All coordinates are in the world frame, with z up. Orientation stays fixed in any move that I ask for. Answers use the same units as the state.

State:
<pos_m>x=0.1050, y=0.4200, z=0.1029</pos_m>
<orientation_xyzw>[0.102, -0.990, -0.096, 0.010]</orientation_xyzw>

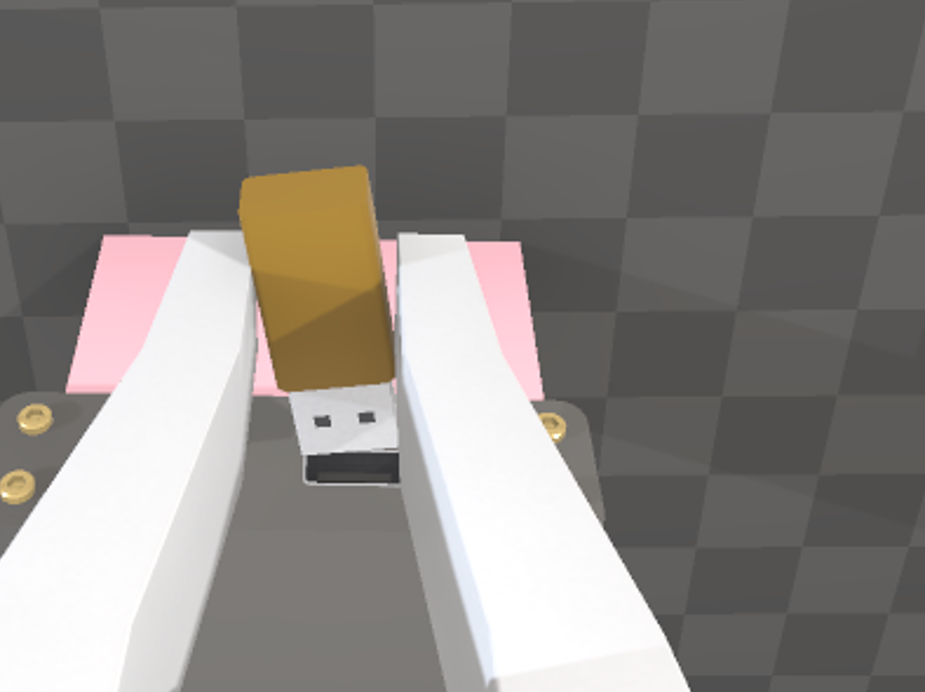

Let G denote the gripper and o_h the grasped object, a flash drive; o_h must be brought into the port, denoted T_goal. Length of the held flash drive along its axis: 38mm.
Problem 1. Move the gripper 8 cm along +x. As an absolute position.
x=0.1850, y=0.4200, z=0.1029

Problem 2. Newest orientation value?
[0.102, -0.990, -0.096, 0.010]
